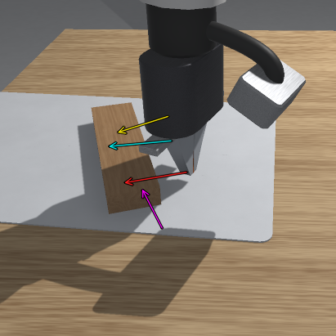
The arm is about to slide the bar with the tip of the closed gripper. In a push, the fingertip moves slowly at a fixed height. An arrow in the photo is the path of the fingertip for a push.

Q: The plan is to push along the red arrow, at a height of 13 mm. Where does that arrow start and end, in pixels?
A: From (186, 172) to (125, 182)

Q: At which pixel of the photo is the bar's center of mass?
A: (121, 149)

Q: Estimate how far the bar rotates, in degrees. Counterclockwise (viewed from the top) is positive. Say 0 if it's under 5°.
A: -18
